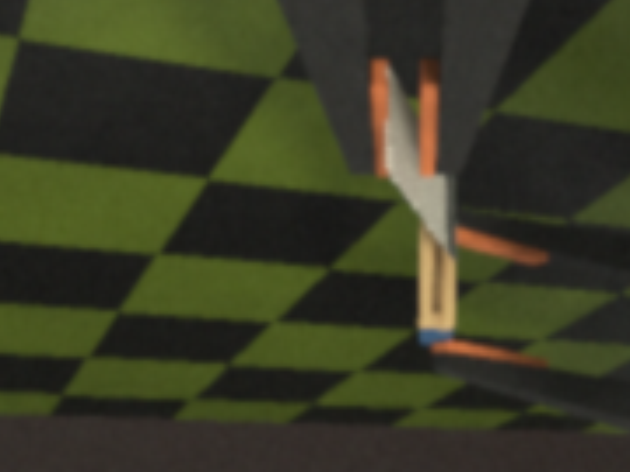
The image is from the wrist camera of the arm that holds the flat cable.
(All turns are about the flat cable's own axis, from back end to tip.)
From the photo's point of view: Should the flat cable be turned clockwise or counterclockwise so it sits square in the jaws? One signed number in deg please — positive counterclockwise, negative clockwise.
-1
